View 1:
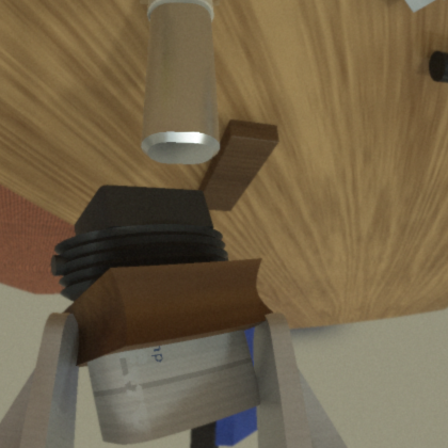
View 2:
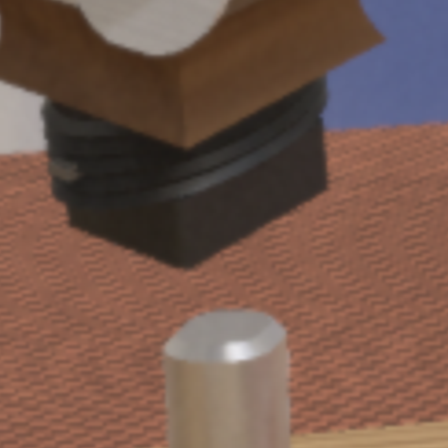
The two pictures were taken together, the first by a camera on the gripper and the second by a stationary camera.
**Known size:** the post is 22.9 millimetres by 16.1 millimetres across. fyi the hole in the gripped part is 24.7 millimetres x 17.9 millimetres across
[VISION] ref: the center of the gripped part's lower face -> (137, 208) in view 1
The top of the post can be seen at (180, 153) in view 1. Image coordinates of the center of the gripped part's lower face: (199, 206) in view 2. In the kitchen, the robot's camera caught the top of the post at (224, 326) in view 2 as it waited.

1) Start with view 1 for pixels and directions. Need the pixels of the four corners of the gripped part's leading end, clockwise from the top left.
(101, 183), (205, 189), (164, 227), (72, 226)

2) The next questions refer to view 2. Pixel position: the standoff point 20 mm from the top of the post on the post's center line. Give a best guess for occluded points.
(218, 192)

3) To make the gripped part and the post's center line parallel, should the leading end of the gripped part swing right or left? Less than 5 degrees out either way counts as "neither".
neither

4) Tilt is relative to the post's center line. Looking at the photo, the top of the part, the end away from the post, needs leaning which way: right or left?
right

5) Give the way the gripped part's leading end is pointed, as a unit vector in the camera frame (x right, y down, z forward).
[0.04, 0.84, 0.55]

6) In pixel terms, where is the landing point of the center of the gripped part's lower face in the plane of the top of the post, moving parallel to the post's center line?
(204, 303)

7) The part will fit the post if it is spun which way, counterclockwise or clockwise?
counterclockwise

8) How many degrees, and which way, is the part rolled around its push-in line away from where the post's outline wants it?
29° clockwise.

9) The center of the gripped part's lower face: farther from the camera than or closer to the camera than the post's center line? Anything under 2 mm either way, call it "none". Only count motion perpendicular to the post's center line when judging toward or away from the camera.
Farther

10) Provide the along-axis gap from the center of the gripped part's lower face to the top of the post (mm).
14.8 mm

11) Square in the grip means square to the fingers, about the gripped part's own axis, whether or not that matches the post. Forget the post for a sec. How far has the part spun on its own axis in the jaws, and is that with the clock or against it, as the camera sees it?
29 degrees with the clock

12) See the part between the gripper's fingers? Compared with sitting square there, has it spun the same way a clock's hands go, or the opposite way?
It has spun the same way as a clock's hands, by 29°.

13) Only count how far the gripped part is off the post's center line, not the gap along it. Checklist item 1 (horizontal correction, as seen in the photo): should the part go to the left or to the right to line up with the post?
Right

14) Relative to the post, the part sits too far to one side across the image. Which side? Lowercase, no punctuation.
left

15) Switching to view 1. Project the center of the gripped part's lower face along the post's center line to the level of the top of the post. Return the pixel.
(140, 163)

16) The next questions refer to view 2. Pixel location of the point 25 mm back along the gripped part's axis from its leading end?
(183, 52)

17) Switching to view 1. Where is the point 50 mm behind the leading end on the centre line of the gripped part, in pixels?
(176, 385)

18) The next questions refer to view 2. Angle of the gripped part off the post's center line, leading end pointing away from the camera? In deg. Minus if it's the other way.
14

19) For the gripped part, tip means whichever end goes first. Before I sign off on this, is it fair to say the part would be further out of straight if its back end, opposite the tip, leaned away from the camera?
No

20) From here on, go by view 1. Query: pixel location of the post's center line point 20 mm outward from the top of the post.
(179, 218)
